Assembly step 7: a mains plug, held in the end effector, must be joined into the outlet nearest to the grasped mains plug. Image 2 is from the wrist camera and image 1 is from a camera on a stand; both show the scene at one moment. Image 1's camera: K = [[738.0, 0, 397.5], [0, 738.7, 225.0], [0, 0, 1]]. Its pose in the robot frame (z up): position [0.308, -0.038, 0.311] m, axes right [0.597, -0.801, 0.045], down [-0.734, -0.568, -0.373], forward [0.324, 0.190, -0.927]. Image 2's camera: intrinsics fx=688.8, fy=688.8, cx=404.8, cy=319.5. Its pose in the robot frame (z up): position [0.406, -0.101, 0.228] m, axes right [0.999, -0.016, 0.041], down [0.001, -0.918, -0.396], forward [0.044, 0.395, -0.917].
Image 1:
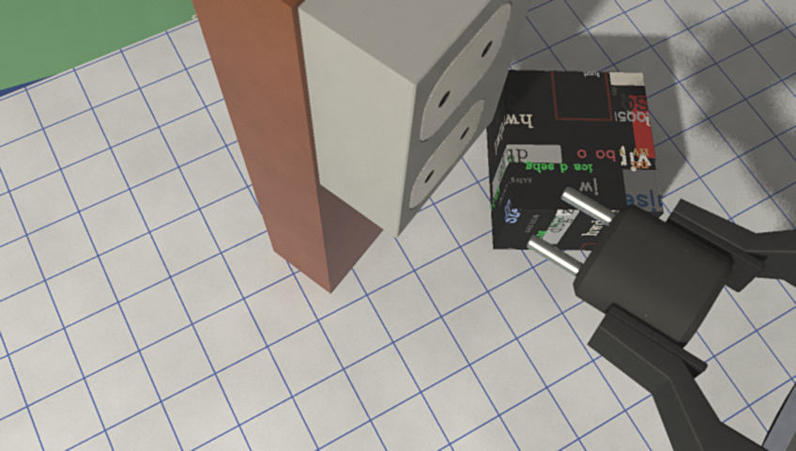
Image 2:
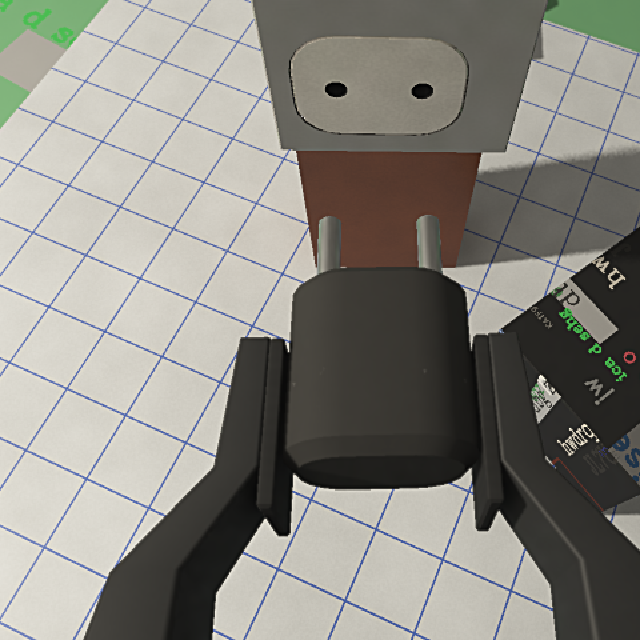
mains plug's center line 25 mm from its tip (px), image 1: (623, 260)
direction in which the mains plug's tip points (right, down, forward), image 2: [-0.03, -0.87, 0.50]
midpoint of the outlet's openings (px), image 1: (447, 154)
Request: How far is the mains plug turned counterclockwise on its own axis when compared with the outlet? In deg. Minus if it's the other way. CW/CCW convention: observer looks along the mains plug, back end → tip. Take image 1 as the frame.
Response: 2
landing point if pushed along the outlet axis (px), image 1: (448, 149)
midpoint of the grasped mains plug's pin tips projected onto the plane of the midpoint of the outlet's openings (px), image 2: (378, 77)
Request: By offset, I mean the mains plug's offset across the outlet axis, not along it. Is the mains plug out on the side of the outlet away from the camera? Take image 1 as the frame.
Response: No
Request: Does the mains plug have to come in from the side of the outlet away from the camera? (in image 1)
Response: No
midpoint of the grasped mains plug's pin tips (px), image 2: (379, 220)
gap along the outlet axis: 35.8 mm
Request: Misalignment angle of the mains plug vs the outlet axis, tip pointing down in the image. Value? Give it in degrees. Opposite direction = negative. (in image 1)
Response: 3
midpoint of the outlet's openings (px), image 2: (379, 90)
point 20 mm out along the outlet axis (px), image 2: (379, 165)
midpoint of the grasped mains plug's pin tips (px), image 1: (547, 215)
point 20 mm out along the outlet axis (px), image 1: (500, 190)
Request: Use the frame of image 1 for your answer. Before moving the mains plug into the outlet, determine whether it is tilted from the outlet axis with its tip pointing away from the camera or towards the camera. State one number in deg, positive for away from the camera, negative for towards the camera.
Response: 6
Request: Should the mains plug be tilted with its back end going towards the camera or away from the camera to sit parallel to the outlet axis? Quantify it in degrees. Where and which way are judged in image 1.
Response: 6° away
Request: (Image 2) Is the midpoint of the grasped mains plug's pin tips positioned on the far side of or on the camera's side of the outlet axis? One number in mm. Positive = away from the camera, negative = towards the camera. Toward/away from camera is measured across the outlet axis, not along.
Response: -3.9
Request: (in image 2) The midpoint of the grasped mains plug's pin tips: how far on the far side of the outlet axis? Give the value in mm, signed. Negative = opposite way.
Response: -3.9
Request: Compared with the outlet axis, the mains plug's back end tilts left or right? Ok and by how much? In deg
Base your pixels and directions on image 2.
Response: 0°
